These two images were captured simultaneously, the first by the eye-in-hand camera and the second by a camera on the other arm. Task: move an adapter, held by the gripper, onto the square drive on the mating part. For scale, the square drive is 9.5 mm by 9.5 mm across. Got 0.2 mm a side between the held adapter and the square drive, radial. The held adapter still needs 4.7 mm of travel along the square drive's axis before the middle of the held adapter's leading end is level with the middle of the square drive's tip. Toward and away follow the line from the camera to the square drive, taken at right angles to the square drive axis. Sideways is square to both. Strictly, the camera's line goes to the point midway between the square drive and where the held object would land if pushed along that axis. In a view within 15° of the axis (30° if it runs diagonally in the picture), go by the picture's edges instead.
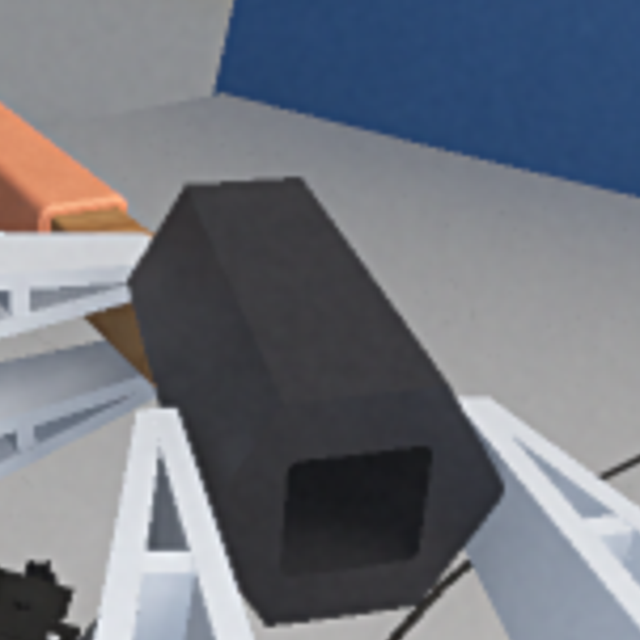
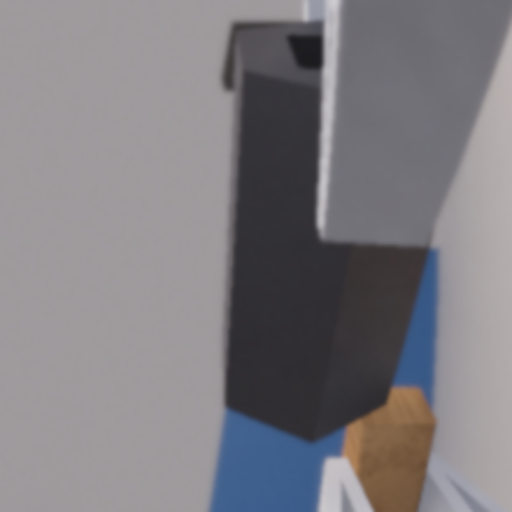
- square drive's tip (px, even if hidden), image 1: (214, 360)
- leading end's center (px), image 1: (240, 271)
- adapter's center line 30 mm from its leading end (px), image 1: (319, 437)
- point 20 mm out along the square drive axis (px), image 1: (322, 453)
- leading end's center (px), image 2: (301, 374)
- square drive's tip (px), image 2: (393, 405)
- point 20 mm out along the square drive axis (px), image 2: (413, 254)
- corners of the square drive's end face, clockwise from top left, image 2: (350, 388), (419, 387), (438, 422), (363, 424)
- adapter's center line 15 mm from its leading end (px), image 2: (317, 277)
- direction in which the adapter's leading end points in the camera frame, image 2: [-0.02, 0.85, 0.53]
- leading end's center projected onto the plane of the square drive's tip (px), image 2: (298, 407)
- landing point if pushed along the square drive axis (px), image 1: (216, 254)
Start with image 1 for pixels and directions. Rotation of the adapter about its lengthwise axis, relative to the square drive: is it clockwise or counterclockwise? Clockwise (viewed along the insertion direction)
counterclockwise
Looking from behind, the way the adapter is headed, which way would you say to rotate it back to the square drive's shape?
Clockwise.
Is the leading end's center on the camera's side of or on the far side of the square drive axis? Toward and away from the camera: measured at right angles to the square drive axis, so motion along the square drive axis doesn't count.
camera's side
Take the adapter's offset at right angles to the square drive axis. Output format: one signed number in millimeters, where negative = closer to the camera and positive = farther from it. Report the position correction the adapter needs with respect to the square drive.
8.8
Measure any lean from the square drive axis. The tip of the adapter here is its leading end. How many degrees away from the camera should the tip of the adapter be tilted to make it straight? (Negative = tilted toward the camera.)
-14°
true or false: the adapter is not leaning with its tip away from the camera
false
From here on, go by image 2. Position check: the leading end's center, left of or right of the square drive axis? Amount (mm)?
left, 11.8 mm
